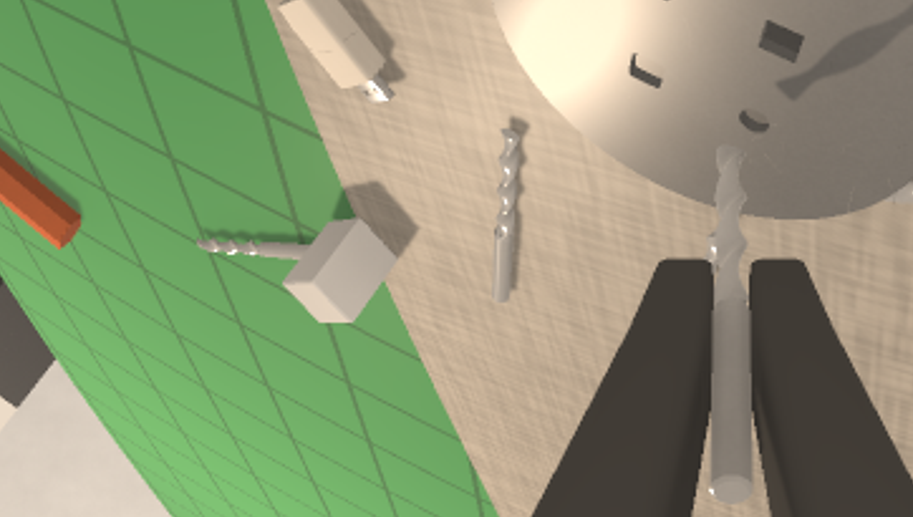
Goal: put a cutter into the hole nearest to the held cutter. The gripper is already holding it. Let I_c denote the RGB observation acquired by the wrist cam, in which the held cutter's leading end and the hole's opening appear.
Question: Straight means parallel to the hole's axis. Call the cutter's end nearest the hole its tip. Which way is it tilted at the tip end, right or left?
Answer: left
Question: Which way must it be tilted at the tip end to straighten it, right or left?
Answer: right
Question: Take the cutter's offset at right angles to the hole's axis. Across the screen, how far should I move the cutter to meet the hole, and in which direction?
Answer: 0.7 mm to the right
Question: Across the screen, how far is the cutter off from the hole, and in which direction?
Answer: 0.7 mm to the left
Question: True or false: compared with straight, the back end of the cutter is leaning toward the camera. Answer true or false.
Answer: true
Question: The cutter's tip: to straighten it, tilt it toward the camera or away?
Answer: Toward, by 24°.
